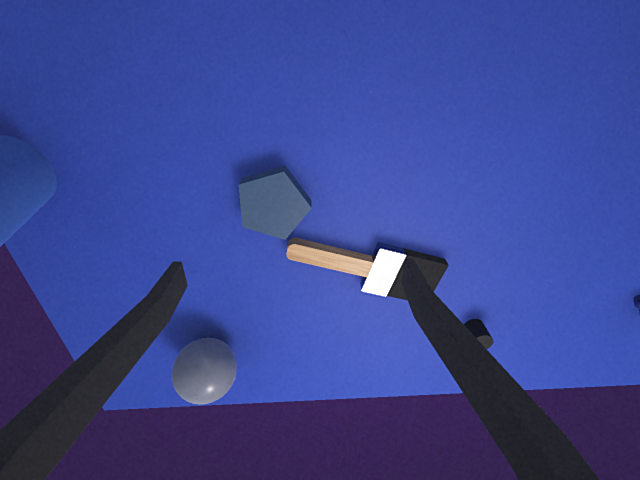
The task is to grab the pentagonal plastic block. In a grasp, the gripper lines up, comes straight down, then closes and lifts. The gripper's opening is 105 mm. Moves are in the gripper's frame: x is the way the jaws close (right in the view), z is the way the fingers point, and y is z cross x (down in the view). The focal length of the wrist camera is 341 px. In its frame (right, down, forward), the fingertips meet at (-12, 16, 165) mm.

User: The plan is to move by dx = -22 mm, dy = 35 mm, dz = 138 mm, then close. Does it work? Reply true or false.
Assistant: true

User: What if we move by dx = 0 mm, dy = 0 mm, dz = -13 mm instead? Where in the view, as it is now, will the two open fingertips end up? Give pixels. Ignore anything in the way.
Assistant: (175, 291) and (409, 288)

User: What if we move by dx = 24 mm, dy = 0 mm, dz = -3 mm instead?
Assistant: (234, 277) and (454, 275)
